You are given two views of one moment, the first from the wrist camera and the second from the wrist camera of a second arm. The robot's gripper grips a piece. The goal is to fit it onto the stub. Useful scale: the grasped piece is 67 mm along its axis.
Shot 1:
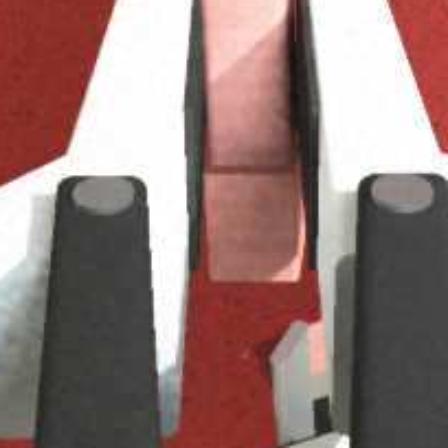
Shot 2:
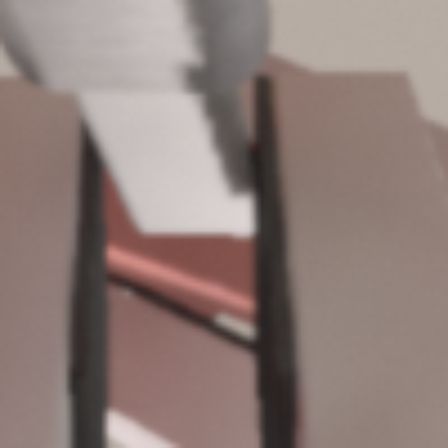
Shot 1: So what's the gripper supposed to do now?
Tilt the piece's rear end 9° nearer to the camera, pivoting on its leading end. Turn it 19° clockwise, as seen from its rear end. Shift the piece 2 mm to the right and 2 mm nearer to the camera. Then slide it straight on.
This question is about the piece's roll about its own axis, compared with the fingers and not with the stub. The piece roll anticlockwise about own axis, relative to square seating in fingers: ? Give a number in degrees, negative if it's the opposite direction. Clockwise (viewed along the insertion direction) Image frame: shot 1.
-7
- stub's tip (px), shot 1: [289, 341]
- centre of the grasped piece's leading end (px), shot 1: [261, 249]
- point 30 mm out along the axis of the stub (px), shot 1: [273, 120]
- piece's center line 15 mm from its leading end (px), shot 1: [254, 126]
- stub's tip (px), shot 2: [198, 216]
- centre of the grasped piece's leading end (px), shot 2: [198, 200]
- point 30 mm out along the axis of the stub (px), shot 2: [222, 290]
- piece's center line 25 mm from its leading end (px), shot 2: [166, 242]
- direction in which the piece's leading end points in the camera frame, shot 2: [0.07, -0.11, -0.99]
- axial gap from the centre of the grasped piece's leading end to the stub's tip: 12 mm
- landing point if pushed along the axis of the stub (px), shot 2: [186, 164]
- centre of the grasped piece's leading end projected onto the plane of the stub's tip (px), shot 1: [267, 331]
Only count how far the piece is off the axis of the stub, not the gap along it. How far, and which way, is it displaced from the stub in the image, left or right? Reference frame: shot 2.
1 mm left
